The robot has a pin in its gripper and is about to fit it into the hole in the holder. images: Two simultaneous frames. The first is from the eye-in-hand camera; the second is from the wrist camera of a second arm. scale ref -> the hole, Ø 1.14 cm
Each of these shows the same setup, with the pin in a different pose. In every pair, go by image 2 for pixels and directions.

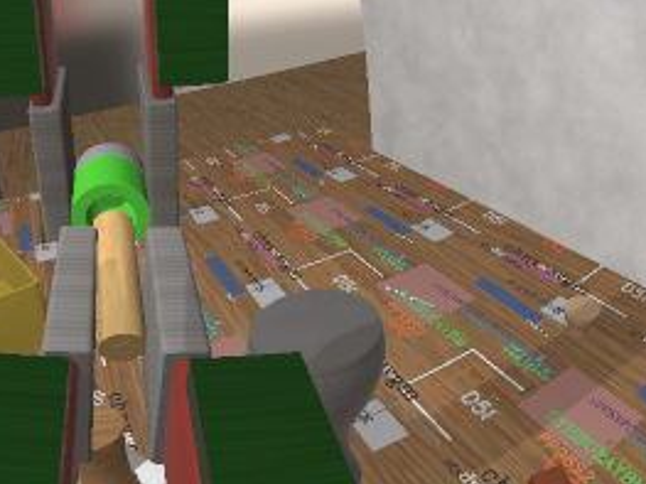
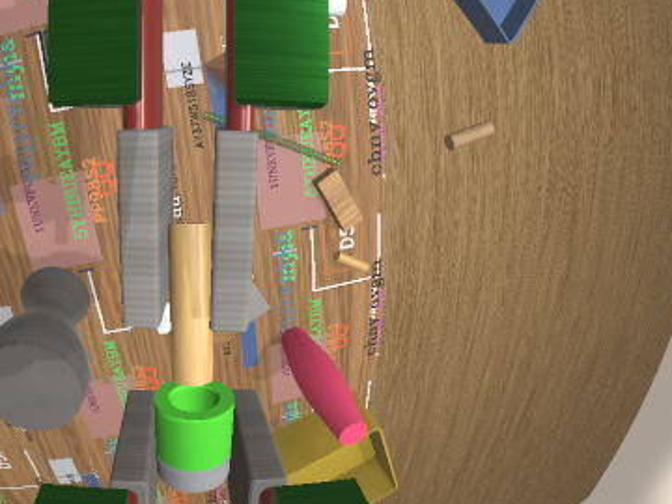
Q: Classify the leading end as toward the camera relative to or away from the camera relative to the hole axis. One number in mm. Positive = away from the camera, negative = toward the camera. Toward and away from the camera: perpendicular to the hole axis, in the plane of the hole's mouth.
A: -1.8
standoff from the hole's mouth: 6.0 mm

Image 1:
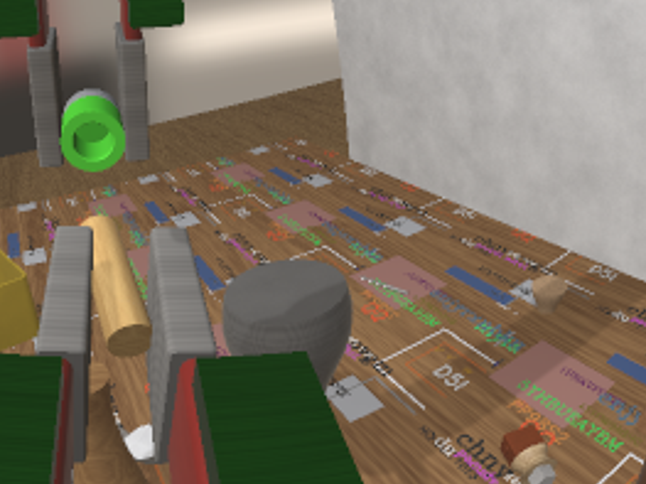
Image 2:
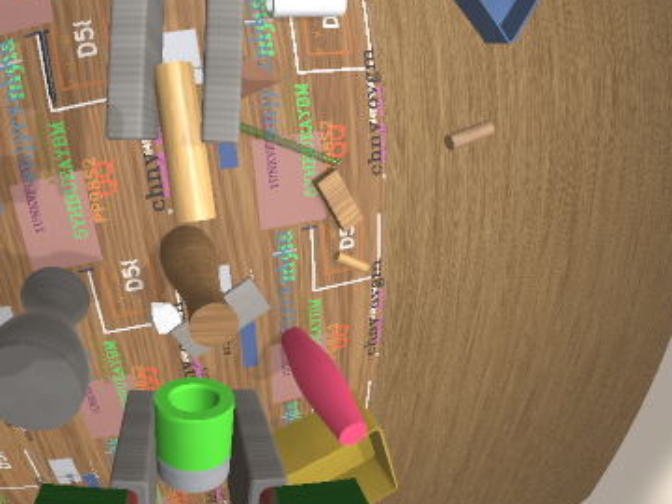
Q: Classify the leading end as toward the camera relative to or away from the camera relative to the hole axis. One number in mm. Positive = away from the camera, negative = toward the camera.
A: 6.3
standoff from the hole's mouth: 40.0 mm

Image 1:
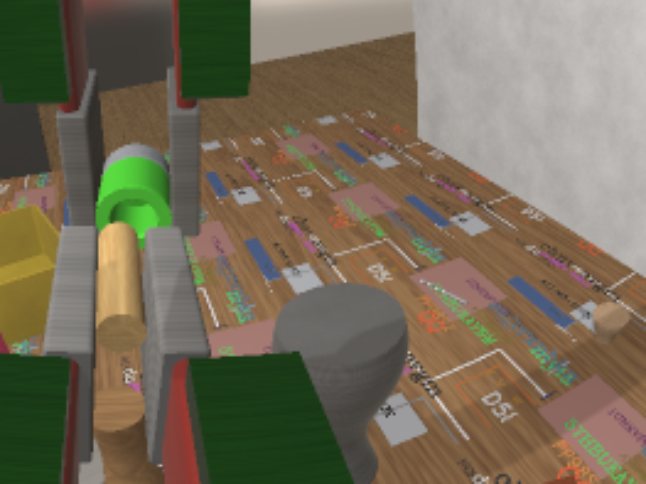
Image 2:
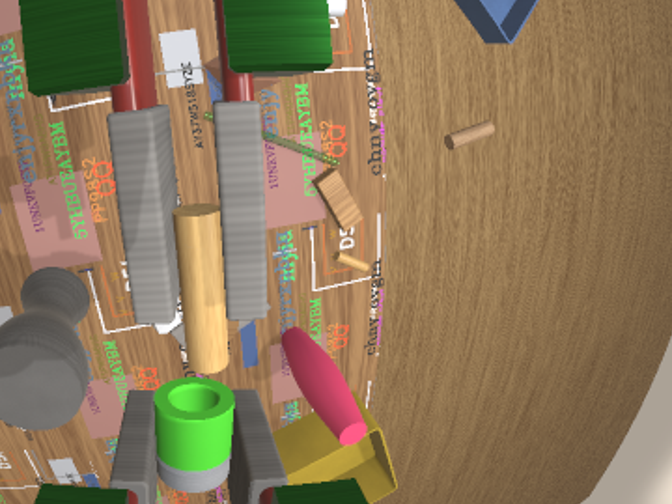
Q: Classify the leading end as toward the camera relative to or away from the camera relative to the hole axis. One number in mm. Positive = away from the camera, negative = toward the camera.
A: -1.4
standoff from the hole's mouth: 10.3 mm

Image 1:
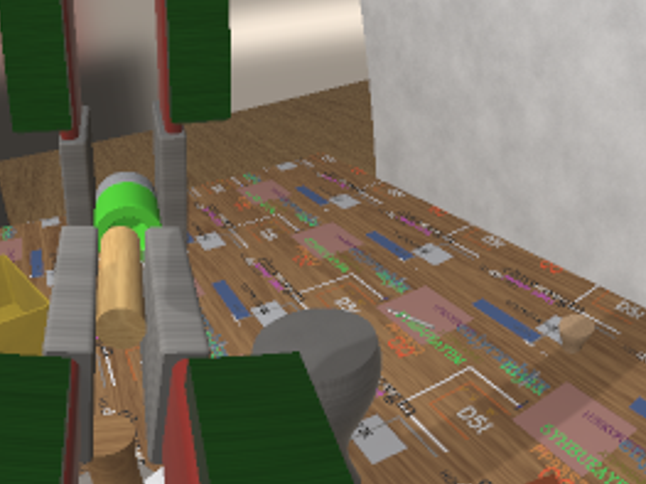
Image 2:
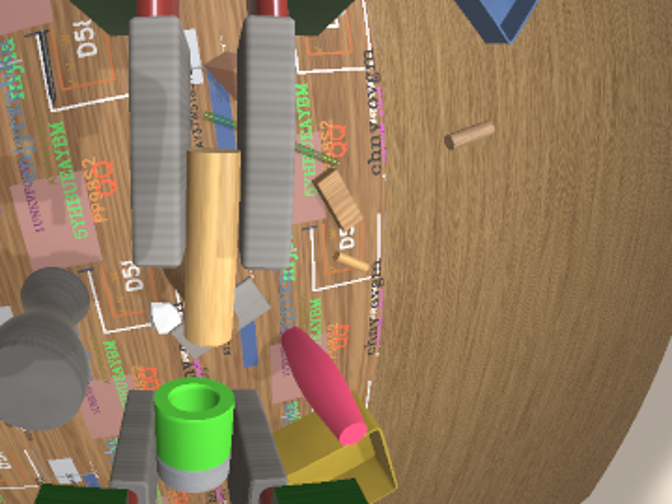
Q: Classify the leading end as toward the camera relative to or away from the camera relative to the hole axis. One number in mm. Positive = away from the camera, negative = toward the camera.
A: -10.8
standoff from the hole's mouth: 21.2 mm

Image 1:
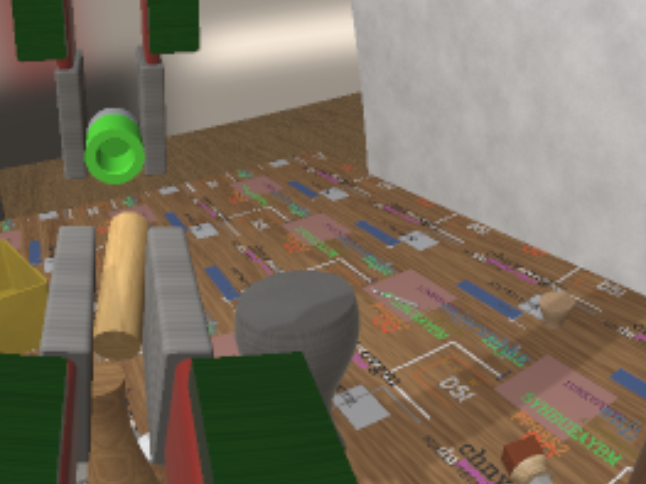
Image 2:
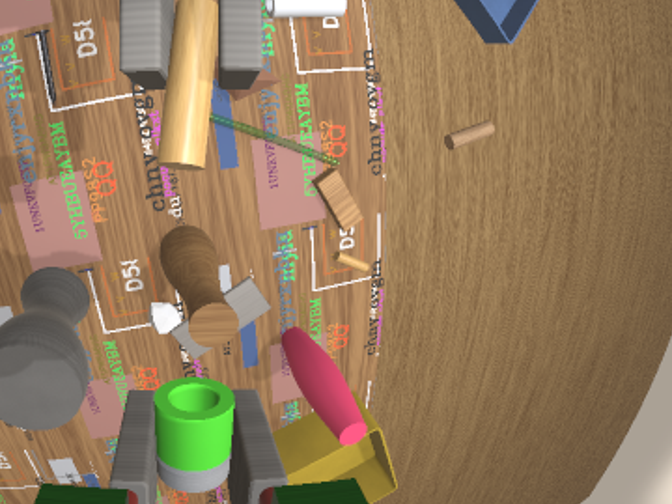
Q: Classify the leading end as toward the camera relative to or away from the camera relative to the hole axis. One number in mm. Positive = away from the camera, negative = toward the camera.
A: -3.4
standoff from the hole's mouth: 52.0 mm
